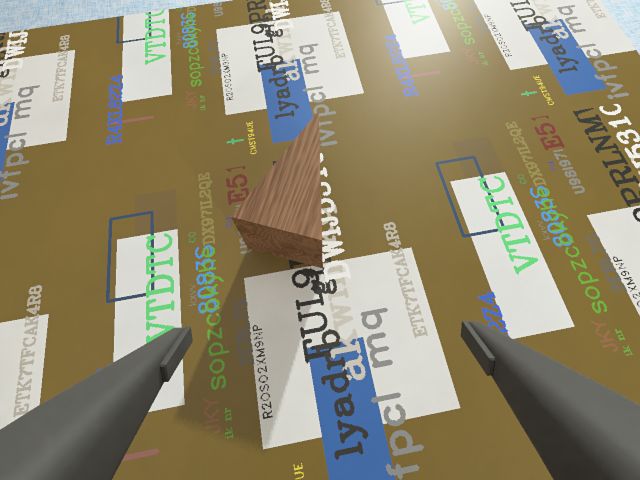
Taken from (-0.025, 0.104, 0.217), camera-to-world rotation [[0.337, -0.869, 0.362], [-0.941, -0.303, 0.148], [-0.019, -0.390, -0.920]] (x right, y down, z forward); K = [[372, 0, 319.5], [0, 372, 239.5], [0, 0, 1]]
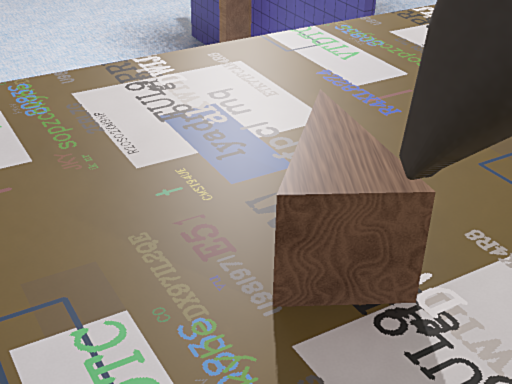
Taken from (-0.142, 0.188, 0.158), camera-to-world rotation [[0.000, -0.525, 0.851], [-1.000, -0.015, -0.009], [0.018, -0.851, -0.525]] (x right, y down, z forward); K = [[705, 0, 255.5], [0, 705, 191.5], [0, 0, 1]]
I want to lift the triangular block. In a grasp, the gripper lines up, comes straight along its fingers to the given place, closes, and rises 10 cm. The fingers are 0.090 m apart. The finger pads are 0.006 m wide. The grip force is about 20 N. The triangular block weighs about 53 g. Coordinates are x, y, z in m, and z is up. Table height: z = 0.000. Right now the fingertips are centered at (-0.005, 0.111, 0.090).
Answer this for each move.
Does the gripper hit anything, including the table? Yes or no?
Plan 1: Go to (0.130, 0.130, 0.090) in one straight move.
No
